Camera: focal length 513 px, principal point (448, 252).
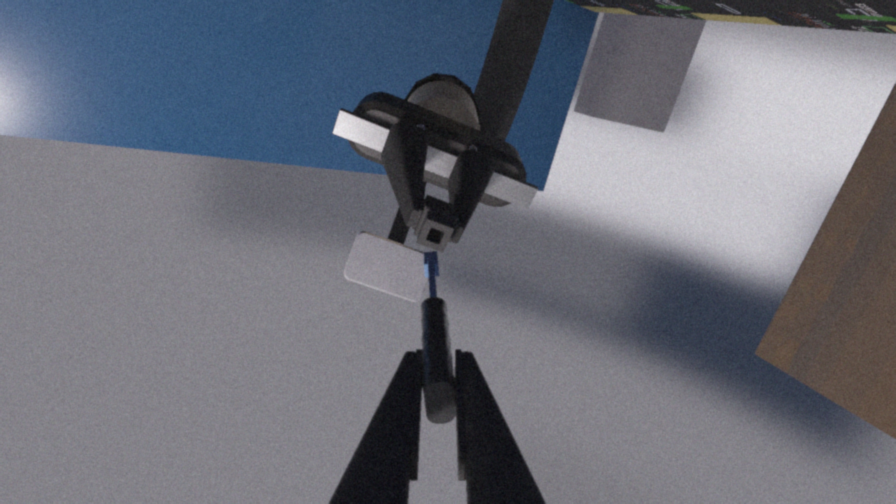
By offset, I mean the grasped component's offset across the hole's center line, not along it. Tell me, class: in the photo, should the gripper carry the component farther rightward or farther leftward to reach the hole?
It should carry it farther rightward.
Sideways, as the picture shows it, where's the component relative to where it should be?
Too far left
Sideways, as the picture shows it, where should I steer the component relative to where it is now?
Further right
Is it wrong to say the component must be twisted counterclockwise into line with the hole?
Yes
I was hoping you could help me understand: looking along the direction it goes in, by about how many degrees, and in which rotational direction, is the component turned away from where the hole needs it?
26° counterclockwise
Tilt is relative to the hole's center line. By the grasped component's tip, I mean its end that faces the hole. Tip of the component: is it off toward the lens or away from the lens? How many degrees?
Away from the lens, 2°
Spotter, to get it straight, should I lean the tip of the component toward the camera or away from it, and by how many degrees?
Toward the camera, 2°
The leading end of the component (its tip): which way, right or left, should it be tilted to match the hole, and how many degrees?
Right, 3°
